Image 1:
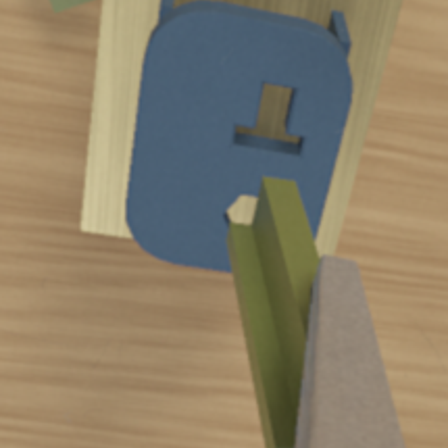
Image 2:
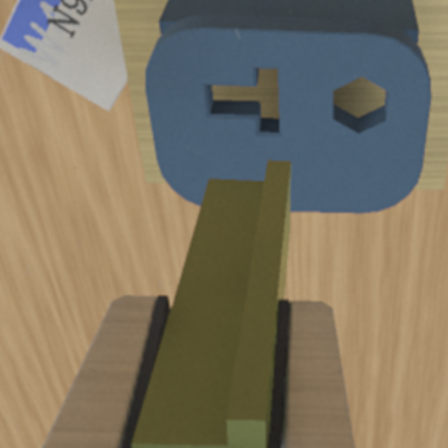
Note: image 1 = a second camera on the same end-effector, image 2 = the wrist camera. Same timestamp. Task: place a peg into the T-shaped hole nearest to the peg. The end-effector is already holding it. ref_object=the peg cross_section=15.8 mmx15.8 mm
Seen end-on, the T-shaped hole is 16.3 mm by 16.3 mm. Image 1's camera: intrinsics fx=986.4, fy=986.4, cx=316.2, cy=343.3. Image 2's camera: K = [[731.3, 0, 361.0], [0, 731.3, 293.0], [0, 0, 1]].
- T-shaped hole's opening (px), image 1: [273, 120]
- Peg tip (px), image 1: [270, 212]
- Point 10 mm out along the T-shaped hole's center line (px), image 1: [274, 138]
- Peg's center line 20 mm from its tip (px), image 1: [284, 265]
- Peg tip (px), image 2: [250, 195]
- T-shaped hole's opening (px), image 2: [243, 102]
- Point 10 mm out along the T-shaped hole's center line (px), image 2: [239, 123]
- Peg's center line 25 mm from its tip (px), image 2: [237, 267]
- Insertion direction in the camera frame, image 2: [-0.03, -0.67, 0.74]
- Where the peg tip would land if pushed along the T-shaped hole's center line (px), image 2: [263, 106]
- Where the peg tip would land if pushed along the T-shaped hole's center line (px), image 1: [265, 136]
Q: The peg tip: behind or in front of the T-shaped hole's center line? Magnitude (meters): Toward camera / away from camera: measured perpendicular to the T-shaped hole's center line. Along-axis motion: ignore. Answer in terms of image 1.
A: Behind, 0.0041 m
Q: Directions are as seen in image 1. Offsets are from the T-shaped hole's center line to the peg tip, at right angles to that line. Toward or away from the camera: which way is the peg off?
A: Away from the camera
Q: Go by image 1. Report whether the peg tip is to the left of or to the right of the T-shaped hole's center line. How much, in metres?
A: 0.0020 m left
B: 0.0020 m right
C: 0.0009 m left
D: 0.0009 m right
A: A
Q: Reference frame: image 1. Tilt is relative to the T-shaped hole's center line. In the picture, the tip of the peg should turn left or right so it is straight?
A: right
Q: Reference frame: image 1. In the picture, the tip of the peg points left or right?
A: left
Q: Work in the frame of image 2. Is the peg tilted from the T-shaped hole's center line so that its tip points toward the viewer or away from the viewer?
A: Away
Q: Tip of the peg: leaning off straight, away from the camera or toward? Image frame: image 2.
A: Away
